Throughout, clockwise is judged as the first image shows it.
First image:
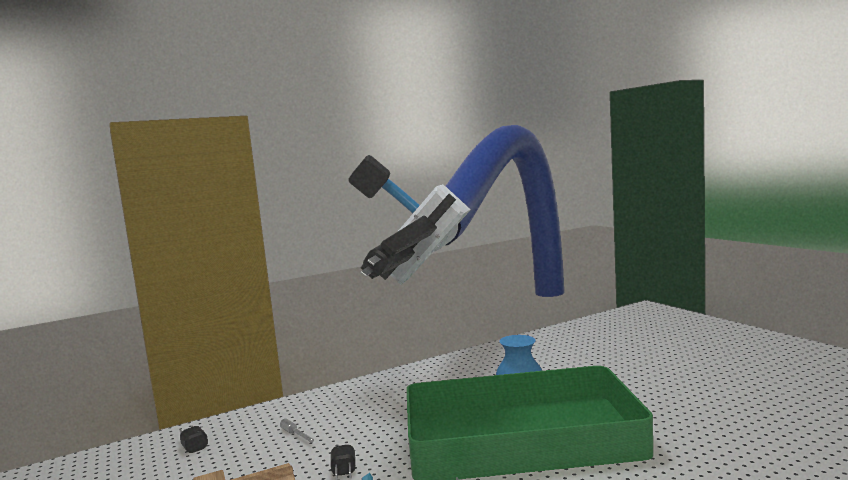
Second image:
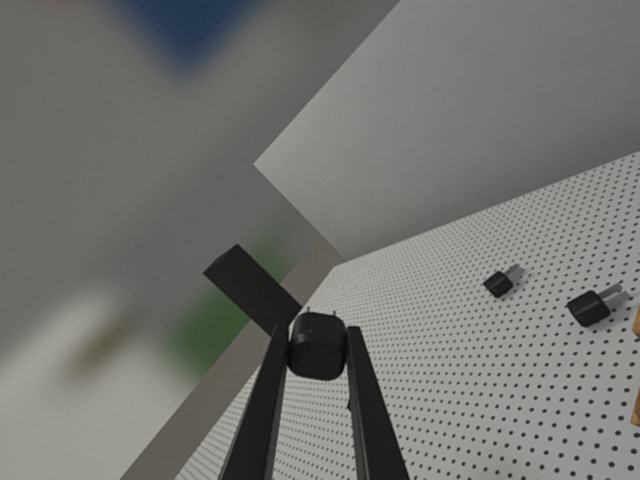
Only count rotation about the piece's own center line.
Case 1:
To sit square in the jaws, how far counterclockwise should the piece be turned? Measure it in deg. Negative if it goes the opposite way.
-8
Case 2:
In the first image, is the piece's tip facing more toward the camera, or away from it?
Toward
